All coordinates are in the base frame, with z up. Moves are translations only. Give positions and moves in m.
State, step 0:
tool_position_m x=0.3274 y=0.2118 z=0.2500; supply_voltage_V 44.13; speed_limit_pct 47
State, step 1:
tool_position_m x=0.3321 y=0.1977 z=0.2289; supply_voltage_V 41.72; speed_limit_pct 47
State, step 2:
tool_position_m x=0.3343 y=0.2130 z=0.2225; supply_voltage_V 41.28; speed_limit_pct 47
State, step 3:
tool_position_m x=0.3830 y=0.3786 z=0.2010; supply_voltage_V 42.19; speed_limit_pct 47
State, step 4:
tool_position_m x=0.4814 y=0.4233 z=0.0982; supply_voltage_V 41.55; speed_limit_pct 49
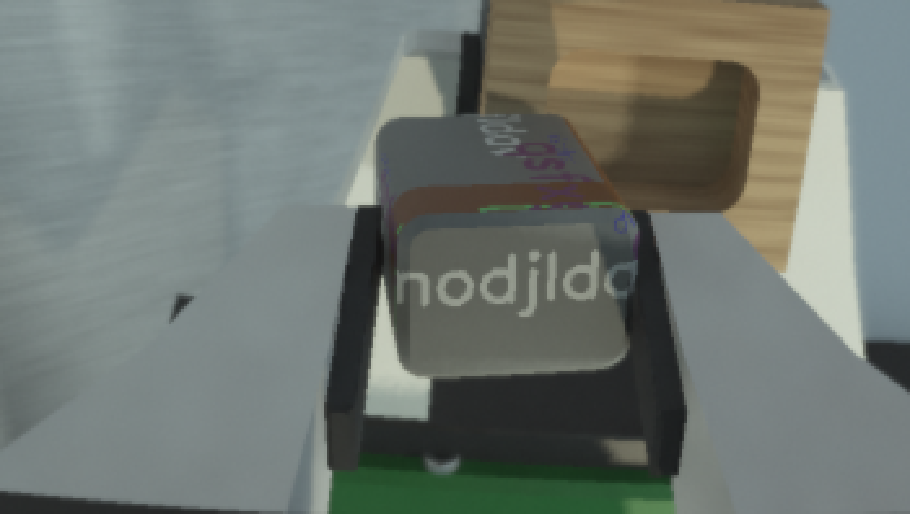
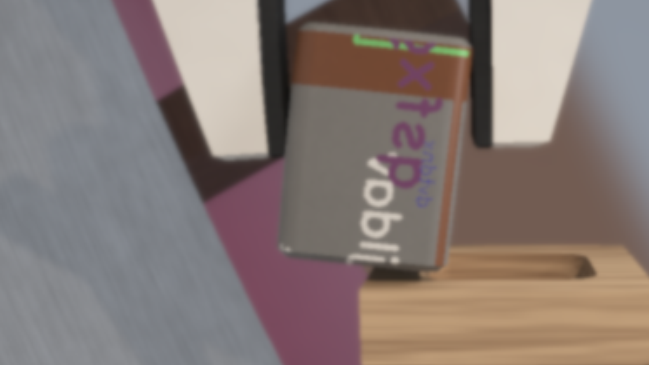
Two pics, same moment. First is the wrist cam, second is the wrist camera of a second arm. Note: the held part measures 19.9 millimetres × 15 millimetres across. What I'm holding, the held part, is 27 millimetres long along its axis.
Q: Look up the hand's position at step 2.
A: x=0.3343 y=0.2130 z=0.2225
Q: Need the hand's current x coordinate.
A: 0.4814
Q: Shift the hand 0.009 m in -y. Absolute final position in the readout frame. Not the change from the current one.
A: x=0.4814 y=0.4143 z=0.0982
